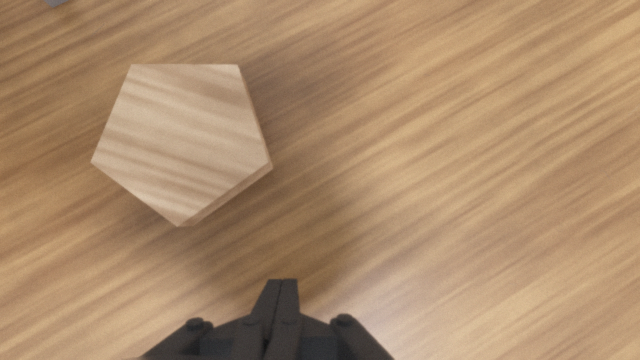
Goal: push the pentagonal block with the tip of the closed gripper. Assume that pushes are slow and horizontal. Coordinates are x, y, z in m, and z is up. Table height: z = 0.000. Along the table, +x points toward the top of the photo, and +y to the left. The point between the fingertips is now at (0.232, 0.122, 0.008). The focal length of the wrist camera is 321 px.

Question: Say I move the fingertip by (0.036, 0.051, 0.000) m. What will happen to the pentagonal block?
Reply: It slides, and turns clockwise by about 25° (seen from above).

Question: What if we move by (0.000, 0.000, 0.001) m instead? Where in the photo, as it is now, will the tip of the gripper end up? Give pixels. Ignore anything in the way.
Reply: (282, 300)

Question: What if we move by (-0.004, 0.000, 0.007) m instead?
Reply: (281, 313)

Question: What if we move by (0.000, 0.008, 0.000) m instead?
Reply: (261, 299)

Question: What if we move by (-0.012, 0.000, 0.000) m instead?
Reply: (282, 329)
